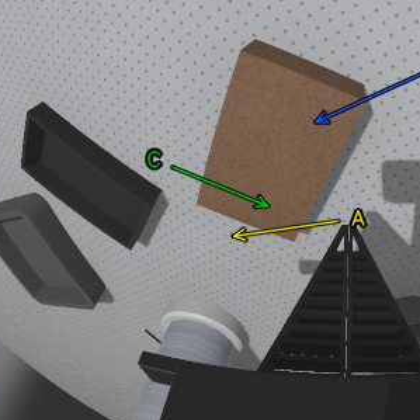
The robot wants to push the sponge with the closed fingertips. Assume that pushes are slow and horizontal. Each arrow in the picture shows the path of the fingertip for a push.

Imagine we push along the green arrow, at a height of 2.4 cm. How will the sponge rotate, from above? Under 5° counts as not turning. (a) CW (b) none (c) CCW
c
